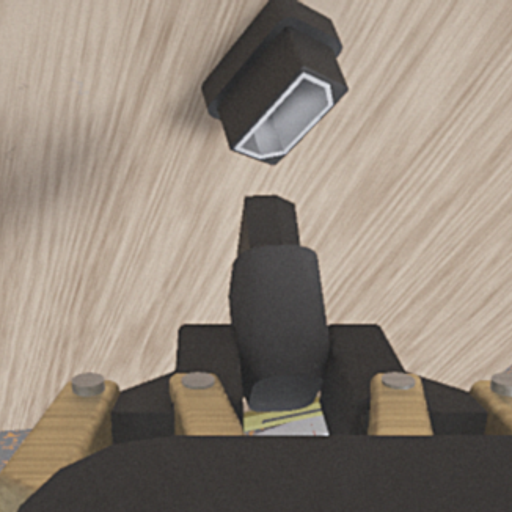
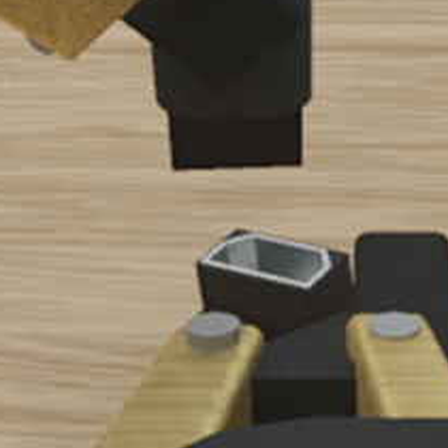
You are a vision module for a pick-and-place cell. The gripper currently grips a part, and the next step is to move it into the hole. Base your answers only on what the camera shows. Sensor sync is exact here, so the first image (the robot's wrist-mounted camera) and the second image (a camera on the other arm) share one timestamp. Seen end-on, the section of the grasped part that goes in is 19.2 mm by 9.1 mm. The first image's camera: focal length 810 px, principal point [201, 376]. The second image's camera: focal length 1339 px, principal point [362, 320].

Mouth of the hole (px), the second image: [271, 257]
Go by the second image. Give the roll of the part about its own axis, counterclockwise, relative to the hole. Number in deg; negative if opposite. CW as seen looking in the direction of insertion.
35
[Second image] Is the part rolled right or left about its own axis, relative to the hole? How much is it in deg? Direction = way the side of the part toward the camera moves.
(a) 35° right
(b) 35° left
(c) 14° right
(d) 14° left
a
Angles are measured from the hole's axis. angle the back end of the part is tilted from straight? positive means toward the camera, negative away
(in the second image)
+8°
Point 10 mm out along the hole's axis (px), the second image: [264, 205]
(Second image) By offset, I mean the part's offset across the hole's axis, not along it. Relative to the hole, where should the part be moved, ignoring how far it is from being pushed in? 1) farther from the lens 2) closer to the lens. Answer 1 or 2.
1
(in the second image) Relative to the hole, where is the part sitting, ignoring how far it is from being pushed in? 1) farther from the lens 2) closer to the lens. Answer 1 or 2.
2
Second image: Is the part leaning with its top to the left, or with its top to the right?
Top to the right
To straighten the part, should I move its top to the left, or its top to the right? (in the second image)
Top to the left
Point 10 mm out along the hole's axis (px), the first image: [301, 159]
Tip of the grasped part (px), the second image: [236, 152]
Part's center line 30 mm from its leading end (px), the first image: [282, 379]
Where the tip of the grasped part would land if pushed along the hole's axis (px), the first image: [232, 120]
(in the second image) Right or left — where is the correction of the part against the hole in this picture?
Right
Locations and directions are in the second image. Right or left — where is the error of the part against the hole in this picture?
Left
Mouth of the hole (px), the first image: [288, 121]
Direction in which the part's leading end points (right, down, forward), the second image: [-0.02, 0.75, 0.66]
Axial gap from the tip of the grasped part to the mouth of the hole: 26 mm
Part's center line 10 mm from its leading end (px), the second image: [234, 94]
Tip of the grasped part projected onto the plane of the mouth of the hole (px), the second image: [258, 296]
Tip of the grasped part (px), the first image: [265, 224]
